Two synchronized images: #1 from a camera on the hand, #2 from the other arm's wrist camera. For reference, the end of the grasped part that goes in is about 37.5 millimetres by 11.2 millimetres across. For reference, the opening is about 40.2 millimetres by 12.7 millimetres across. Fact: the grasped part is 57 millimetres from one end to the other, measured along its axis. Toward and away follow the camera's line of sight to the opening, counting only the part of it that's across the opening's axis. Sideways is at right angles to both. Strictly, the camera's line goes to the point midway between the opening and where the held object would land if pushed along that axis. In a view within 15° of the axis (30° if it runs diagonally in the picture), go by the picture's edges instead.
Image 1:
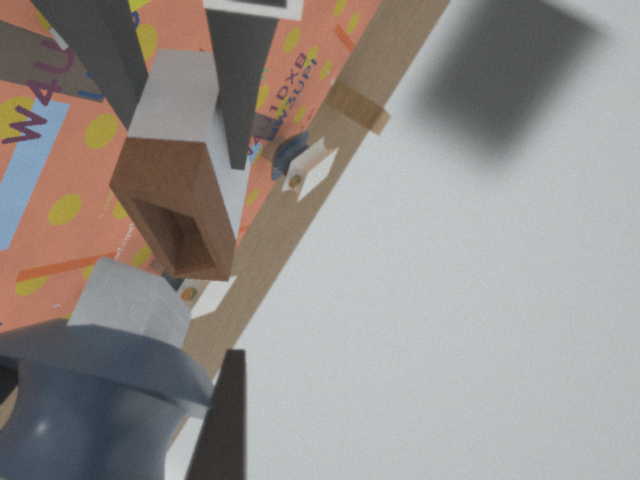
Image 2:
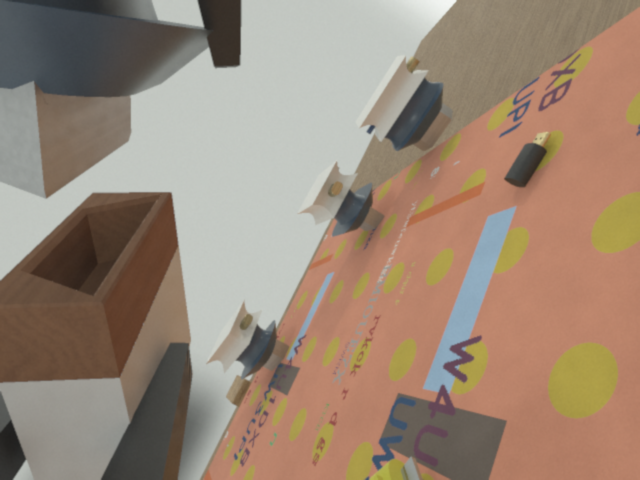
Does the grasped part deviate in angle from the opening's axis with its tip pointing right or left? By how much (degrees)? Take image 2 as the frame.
7.7° left
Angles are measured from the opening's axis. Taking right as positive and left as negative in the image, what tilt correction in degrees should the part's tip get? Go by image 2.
7.7°
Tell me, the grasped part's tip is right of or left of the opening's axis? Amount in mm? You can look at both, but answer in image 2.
3 mm left
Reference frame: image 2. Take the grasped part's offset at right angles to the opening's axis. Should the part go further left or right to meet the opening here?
right
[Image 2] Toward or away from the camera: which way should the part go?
Away from the camera
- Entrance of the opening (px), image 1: (178, 242)
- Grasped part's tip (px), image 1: (157, 292)
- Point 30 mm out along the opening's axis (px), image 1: (148, 359)
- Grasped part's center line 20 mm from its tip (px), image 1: (122, 380)
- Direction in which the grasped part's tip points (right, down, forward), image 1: [0.21, -0.87, 0.44]
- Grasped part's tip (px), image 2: (61, 160)
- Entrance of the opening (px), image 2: (95, 234)
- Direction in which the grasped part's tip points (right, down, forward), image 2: [-0.14, 0.91, 0.39]
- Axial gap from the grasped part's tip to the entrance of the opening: 16 mm
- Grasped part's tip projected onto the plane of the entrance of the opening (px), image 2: (82, 248)
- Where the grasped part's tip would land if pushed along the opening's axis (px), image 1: (173, 231)
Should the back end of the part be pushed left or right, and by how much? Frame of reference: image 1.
Right, 6.1°
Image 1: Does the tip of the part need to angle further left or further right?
Further left
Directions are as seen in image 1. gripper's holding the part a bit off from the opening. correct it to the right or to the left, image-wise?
to the right
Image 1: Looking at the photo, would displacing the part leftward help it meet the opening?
No
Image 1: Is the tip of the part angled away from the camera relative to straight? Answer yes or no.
no
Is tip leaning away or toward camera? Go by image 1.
toward
